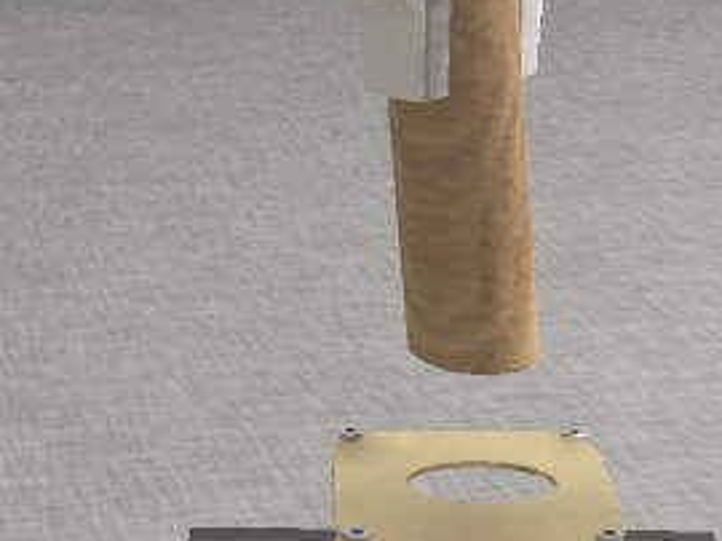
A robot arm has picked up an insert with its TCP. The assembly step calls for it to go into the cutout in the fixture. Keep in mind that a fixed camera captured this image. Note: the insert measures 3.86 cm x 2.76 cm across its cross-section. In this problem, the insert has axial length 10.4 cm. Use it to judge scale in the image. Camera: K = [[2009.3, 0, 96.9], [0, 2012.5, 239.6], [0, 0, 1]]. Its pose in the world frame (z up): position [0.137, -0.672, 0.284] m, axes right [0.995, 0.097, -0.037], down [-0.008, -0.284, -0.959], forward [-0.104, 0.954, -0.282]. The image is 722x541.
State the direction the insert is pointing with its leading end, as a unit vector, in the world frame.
[0.09, 0.07, -0.99]
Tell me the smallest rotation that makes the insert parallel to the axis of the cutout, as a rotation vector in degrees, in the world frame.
[-4, 5, 0]
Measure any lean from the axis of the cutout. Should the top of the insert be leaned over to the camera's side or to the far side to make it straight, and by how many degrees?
To the far side, 4.4 degrees.
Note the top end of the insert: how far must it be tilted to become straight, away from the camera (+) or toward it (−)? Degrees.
4.4°
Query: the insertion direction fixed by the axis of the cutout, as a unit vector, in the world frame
[0.00, 0.00, -1.00]
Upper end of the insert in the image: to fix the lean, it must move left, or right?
right
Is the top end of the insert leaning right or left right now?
Left
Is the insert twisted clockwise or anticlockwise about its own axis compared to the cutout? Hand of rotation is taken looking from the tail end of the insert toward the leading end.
Clockwise
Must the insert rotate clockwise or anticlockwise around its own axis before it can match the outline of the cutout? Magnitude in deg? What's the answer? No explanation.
Anticlockwise, 40.6°
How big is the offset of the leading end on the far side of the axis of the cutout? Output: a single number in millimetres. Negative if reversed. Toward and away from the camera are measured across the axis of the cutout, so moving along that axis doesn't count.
+23
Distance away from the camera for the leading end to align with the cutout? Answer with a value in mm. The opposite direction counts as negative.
-23
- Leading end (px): [472, 353]
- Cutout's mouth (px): [481, 481]
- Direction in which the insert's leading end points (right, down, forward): [0.13, 0.93, 0.34]
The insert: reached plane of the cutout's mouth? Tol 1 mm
No
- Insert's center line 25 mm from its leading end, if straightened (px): [474, 265]
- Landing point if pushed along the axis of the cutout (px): [471, 448]
